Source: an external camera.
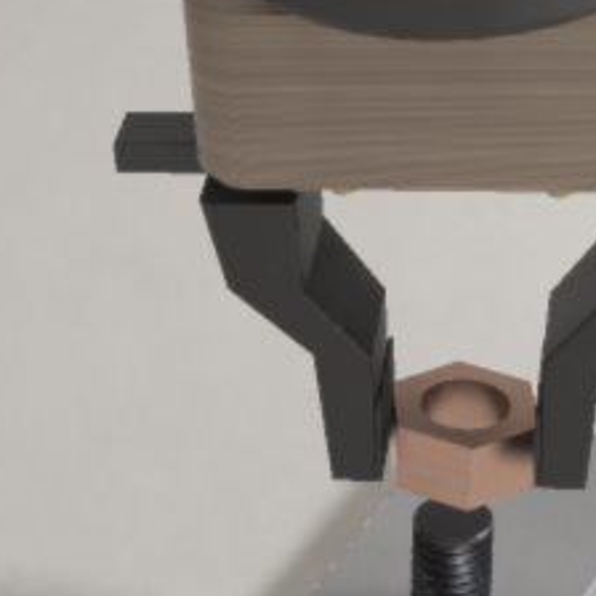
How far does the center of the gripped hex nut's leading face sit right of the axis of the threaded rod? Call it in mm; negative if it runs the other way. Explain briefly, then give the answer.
Leading end at (459, 465), threaded rod at (453, 516)
Gap along the axis ≈ 10.9 mm
Pushed straight on, it lands at (458, 511)
Its miss has a component of 4.8 px right
Scale that way ≈ 5.28 px/mm
Offset = 4.8 / 5.28 = 0.9 mm
Answer: +0.9

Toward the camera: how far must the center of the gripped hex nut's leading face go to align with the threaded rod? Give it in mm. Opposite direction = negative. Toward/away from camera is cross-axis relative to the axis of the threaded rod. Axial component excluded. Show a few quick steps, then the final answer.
Leading end at (459, 465), threaded rod at (453, 516)
Gap along the axis ≈ 10.9 mm
Pushed straight on, it lands at (458, 511)
Its miss has a component of 5.6 px away from the camera
Scale that way ≈ 3.24 px/mm
Offset = 5.6 / 3.24 = 1.7 mm
Answer: +1.7

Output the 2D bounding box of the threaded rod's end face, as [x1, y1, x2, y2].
[415, 493, 491, 540]

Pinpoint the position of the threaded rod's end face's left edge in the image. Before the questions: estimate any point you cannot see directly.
(415, 516)

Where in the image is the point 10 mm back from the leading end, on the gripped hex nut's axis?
(464, 420)

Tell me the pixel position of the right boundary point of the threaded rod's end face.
(491, 517)

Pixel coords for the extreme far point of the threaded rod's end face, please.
(454, 493)

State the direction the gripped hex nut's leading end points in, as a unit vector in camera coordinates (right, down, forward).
[0.00, 0.75, 0.66]

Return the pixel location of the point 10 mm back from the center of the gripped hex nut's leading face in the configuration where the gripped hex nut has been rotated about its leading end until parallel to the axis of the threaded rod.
(461, 421)
